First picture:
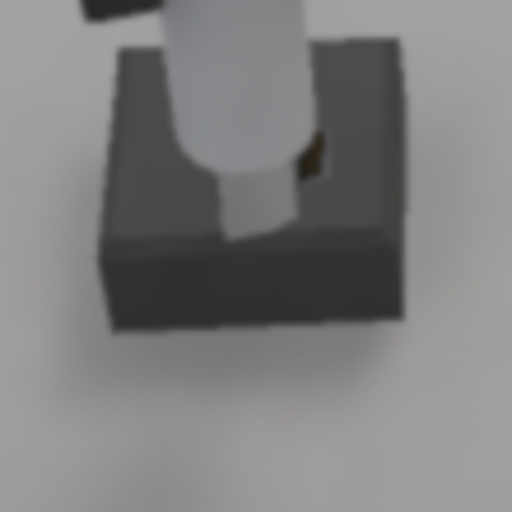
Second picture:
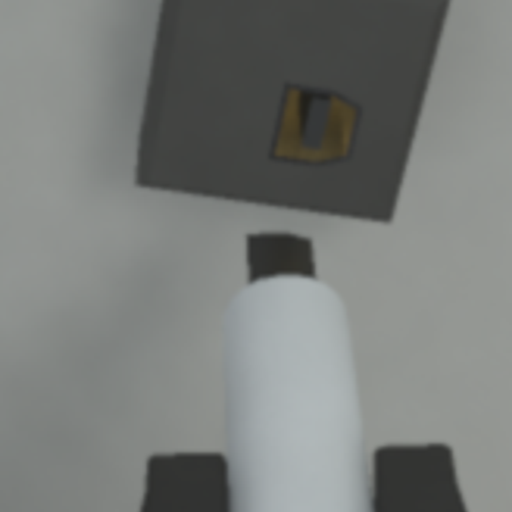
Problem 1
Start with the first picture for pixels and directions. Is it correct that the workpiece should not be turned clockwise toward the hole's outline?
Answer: No
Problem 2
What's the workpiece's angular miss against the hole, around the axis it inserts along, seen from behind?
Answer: 13 degrees counterclockwise
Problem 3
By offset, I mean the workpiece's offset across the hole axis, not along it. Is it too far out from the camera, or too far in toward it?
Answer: Too far in toward the camera, 13.0 mm.
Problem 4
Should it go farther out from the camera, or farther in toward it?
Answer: Farther out from the camera, 13.0 mm.
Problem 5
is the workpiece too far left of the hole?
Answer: yes
